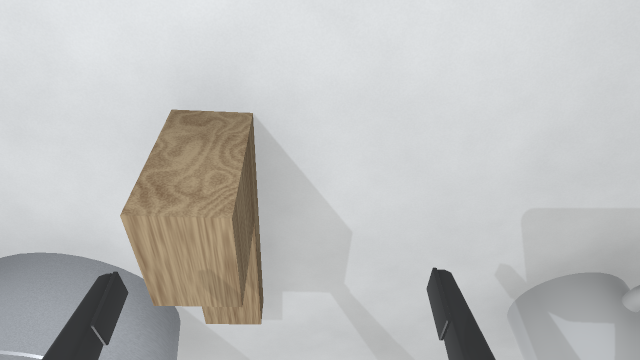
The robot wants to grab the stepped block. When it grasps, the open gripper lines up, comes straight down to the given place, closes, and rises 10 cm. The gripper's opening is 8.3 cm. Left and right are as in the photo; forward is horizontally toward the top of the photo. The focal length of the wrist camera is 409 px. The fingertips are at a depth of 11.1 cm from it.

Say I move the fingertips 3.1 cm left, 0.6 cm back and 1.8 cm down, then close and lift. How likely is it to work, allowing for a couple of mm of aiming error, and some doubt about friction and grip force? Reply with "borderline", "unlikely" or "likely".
unlikely

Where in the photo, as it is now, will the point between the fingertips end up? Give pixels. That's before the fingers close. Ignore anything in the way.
(182, 244)
